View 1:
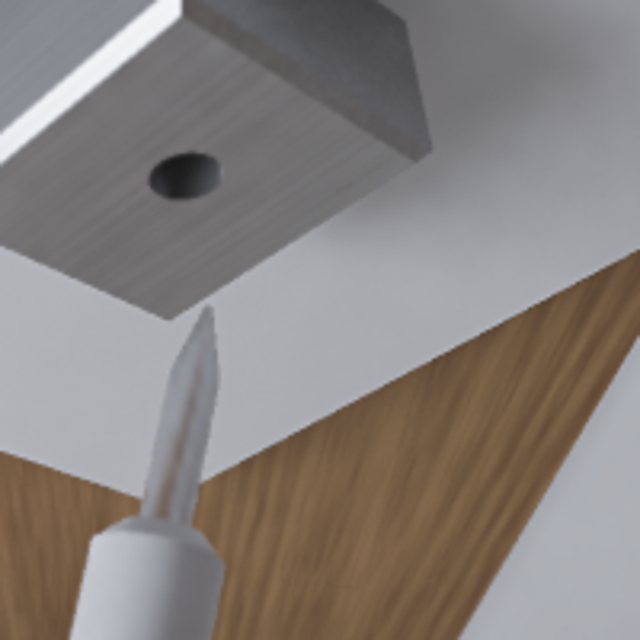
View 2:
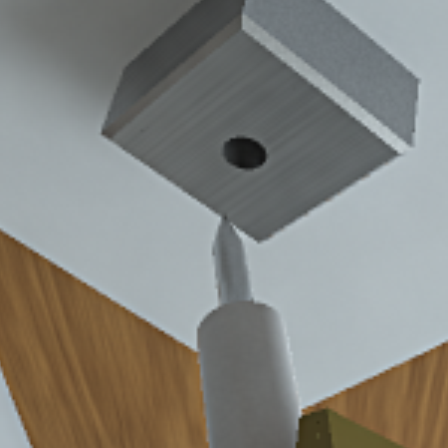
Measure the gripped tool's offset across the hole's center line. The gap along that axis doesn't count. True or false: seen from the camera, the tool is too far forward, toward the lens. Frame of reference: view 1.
False

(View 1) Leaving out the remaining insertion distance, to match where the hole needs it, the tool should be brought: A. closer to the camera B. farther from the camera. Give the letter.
A

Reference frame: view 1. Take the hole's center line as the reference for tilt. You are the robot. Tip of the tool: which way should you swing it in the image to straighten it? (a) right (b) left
b

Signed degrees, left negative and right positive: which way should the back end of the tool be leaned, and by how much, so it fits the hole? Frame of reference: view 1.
+17.3°

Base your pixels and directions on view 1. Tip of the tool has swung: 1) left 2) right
2

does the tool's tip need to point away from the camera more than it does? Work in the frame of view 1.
yes

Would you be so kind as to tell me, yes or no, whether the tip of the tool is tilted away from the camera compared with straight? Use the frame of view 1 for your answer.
No

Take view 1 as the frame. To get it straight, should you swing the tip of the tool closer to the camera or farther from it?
farther
